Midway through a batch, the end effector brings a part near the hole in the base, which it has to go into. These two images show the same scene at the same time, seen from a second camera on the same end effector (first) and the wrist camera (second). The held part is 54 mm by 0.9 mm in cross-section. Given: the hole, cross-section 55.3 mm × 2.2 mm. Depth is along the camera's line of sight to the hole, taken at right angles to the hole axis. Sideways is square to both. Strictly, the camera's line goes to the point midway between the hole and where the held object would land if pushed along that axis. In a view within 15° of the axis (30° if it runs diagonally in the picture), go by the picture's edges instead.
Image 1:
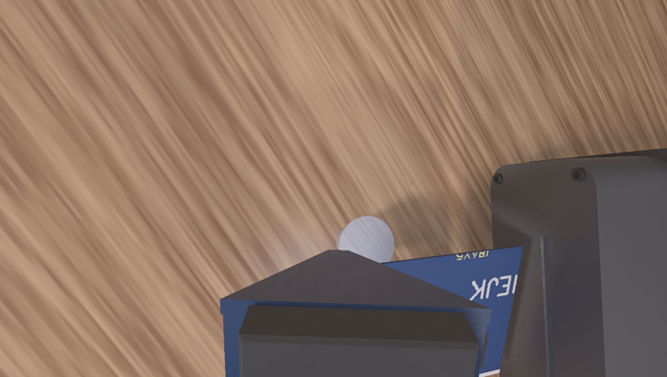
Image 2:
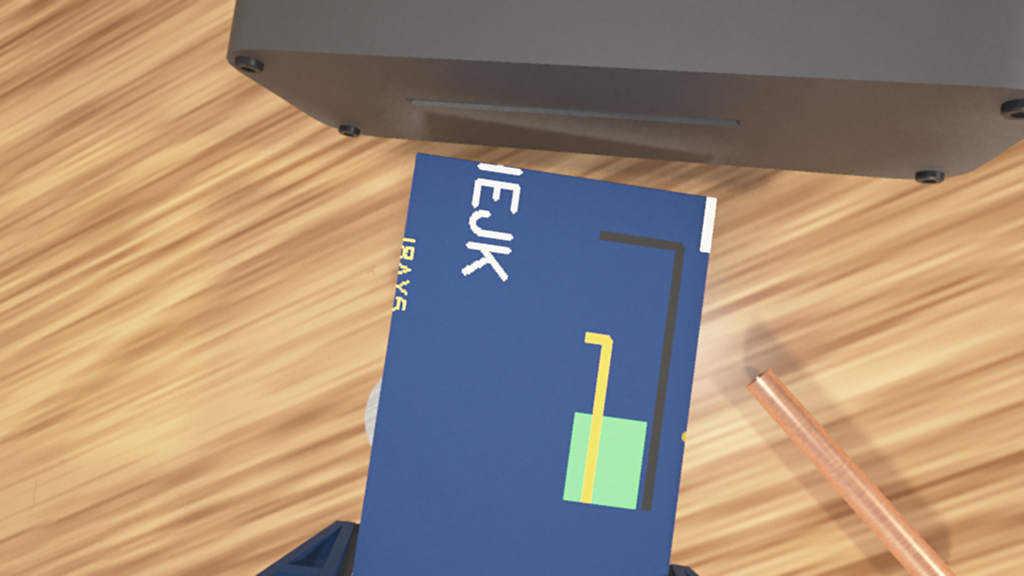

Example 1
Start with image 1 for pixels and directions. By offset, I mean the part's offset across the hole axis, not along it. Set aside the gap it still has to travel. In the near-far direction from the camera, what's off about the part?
It's too far from the camera.

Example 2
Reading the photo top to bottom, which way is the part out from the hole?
Toward the top

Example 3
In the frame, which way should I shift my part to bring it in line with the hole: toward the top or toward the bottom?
bottom

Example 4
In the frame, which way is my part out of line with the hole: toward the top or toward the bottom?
top

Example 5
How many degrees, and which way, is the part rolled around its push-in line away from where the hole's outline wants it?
17° clockwise.

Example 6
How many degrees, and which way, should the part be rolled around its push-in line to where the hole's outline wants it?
17° counterclockwise.

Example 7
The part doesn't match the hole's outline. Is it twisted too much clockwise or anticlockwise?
clockwise
